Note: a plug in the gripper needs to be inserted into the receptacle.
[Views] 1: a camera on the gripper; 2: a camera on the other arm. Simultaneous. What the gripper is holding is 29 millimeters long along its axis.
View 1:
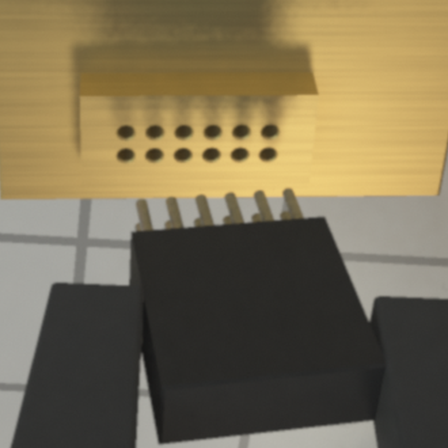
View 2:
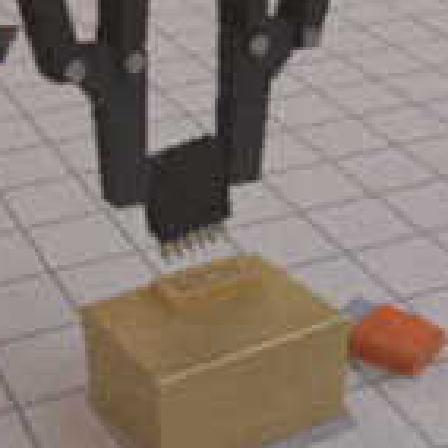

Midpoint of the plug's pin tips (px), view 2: (194, 248)
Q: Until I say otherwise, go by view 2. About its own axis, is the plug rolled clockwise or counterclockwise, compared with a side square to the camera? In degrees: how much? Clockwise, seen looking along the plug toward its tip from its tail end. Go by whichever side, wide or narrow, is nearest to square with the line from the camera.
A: Counterclockwise, 25°
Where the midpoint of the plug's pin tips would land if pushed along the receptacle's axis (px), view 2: (194, 273)
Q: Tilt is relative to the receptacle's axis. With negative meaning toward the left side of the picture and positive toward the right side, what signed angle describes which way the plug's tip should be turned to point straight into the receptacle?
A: -5°
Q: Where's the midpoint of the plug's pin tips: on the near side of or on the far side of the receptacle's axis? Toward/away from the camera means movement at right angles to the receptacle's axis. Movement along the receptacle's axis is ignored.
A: Far side
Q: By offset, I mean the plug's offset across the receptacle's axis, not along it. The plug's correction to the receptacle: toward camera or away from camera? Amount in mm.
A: Toward camera, 2.3 mm.
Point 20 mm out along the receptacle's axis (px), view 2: (204, 210)
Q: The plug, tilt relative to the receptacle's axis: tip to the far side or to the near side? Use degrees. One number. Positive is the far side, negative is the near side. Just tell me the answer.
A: 5
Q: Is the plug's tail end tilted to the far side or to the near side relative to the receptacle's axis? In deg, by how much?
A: Near side, 5°
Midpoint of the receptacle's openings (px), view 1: (197, 144)
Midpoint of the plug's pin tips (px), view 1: (214, 209)
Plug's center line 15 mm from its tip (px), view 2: (186, 199)
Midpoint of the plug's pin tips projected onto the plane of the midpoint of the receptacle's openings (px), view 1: (210, 166)
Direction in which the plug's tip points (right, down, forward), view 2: [0.15, 0.75, 0.64]
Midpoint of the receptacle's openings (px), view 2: (206, 276)
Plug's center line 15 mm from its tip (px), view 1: (241, 300)
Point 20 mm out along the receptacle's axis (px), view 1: (208, 260)
